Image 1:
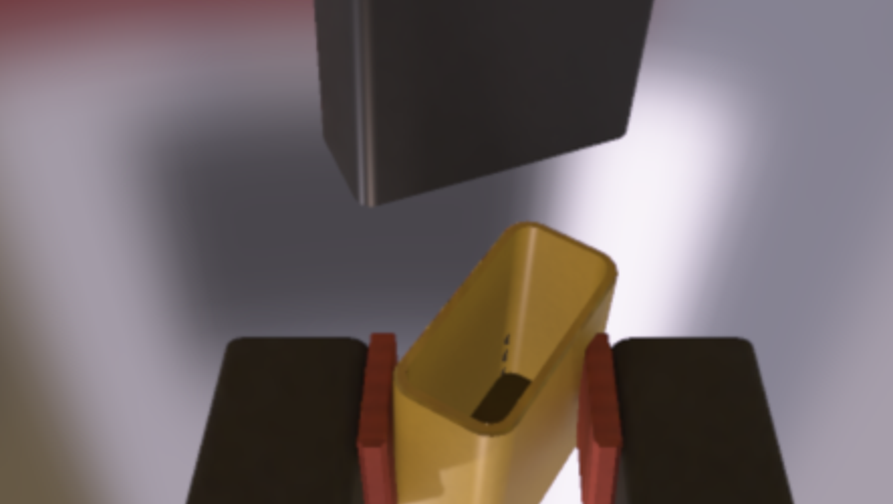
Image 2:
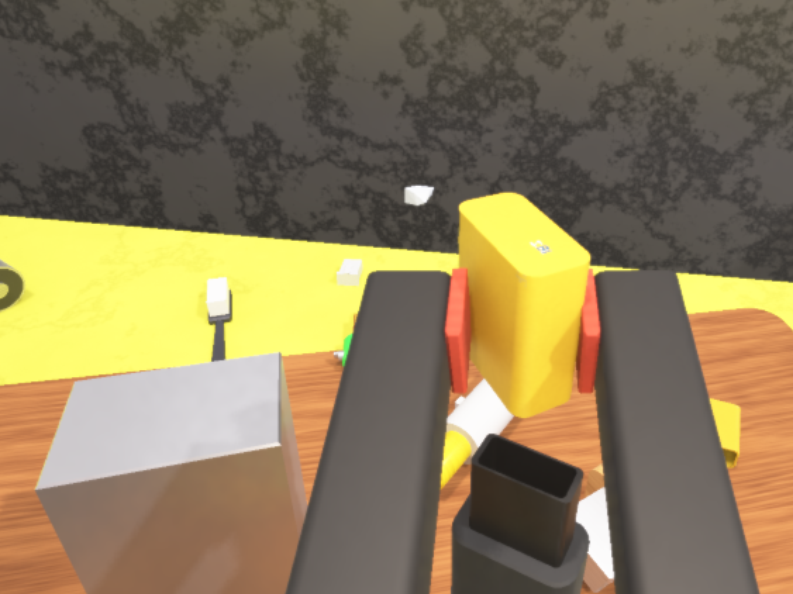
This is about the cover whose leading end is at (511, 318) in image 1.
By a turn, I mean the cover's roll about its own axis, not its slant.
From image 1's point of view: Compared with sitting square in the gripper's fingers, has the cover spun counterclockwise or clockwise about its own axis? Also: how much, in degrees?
Clockwise, 30.2°
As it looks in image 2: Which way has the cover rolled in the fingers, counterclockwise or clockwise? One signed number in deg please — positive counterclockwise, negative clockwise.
30.2
